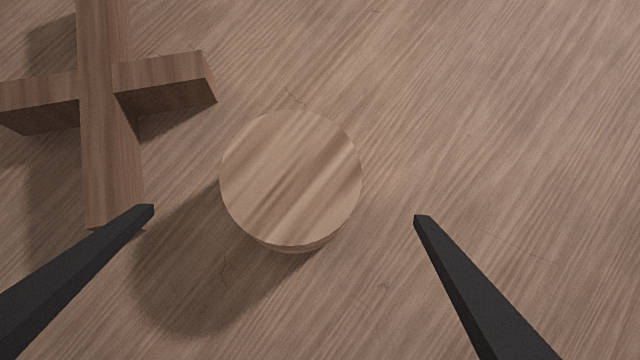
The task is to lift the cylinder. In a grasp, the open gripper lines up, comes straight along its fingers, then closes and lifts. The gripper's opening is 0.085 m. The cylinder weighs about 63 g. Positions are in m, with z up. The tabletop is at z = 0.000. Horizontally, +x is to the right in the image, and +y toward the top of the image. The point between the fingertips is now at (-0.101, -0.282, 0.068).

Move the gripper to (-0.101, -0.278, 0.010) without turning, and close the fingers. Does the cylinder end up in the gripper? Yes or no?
No

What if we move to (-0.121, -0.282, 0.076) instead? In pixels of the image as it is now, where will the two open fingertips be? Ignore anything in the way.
(77, 203) and (353, 215)

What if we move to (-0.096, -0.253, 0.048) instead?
(194, 147) and (407, 156)
